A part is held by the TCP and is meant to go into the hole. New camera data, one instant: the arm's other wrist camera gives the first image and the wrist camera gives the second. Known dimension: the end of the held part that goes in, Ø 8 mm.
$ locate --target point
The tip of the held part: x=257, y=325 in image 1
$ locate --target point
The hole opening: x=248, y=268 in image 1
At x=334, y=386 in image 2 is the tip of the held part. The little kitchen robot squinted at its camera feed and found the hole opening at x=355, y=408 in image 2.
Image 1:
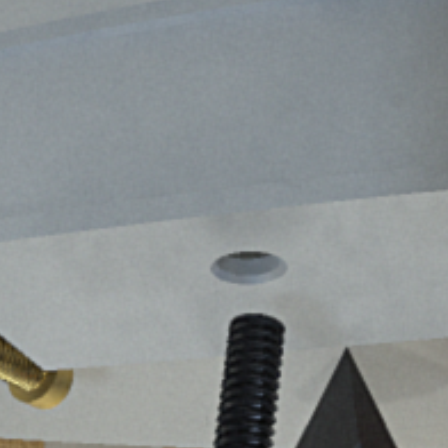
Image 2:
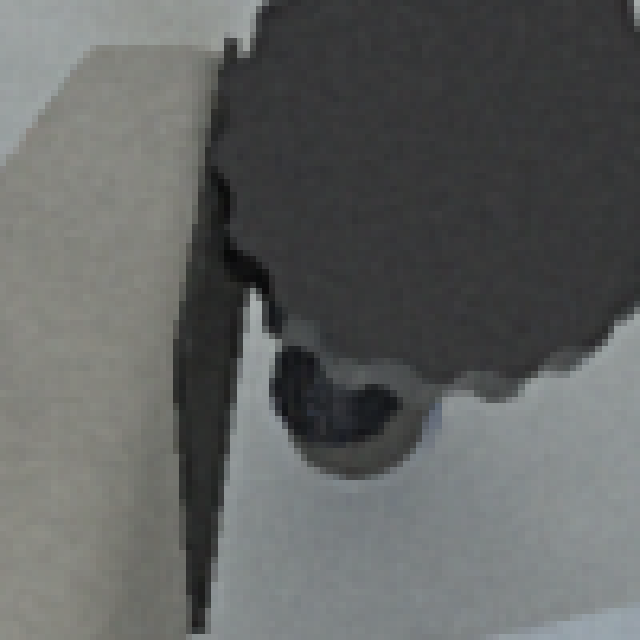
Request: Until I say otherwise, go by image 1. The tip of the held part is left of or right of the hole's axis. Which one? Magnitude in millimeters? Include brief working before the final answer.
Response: Leading end at x=257, y=325, hole at x=248, y=268
Gap along the axis ≈ 8.9 mm
Pushed straight in, it lands at x=255, y=265
Its miss has a component of 7.1 px right
Scale that way ≈ 7.12 px/mm
Offset = 7.1 / 7.12 = 1.0 mm
Answer: 1.0 mm right
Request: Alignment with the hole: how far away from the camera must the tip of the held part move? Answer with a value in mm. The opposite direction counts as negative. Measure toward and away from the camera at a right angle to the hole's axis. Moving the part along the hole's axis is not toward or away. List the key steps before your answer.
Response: Image 1: leading end at x=257, y=325, hole at x=248, y=268
Image 2: leading end at x=334, y=386, hole at x=355, y=408
Let g be the gap along the axis, d the offset away from image 1's camera, and s the offset to the right in image 1
s ≈ 1.0 mm
In image 1 it looks 7.7 mm out along the axis: 0.9 g + 0.43 d = 7.7
In image 2 it looks 1.5 mm out along the axis: 0.25 g + 0.96 d + 0.09 s = 1.5
Solving: g = 9.0 mm, d = -0.9 mm
Answer: 0.9
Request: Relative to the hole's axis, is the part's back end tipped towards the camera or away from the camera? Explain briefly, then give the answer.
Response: If it were straight, the part would be seen about 68° from end-on
It's seen about 63° from end-on
Its back end leans 68 - 63 = 5° towards the camera, so its leading end points away from the camera
Answer: towards
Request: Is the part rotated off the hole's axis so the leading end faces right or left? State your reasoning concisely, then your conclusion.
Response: Leading end at x=257, y=325
10 mm back along its center line: x=249, y=392
If it were straight, that would be at x=259, y=395
The difference has a component of 9.5 px left
At about 7.59 px/mm, that's 9.5 / 7.59 = 1.3 mm
Its back end leans asin(1.3 / 10) = 7° that way, so its leading end points right
Answer: right
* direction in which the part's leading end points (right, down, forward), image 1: [0.15, -0.89, 0.44]
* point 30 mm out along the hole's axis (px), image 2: x=337, y=266
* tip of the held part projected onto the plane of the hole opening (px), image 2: x=340, y=422
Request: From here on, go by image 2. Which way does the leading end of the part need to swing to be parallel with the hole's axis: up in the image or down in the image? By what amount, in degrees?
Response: 5° down
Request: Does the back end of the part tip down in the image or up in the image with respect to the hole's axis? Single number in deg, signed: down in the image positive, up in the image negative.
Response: 5
